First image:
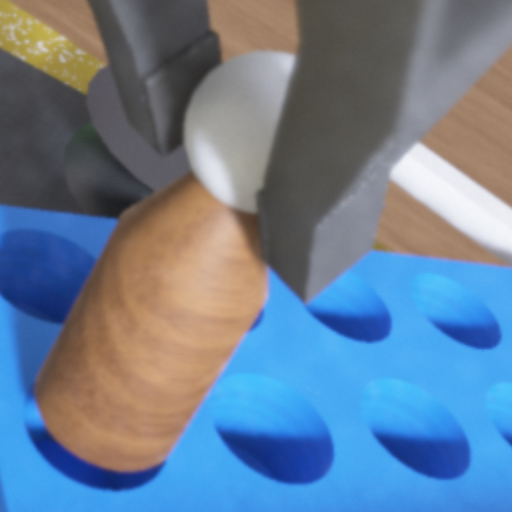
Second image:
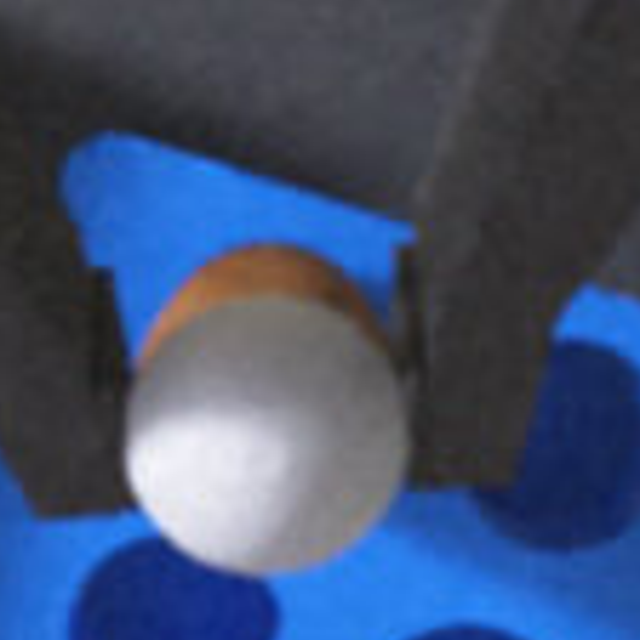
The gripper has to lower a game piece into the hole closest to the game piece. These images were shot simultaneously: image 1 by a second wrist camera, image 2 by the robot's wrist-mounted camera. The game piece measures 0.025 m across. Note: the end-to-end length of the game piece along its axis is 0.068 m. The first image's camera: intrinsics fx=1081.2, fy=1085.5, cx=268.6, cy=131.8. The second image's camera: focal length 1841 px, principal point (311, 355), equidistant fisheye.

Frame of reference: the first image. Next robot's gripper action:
It's lined up and straight, so guide it straight in.
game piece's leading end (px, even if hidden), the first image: (107, 408)
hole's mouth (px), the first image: (97, 426)
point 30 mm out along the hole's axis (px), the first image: (172, 294)
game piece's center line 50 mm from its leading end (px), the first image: (243, 171)
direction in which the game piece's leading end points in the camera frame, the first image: [-0.45, 0.78, 0.44]
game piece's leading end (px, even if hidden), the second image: (270, 356)
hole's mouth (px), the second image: (270, 351)
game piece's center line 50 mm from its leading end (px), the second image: (267, 421)
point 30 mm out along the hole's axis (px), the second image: (269, 385)
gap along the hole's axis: 4 mm
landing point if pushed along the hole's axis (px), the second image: (270, 352)
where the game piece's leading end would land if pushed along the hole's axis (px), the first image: (97, 425)
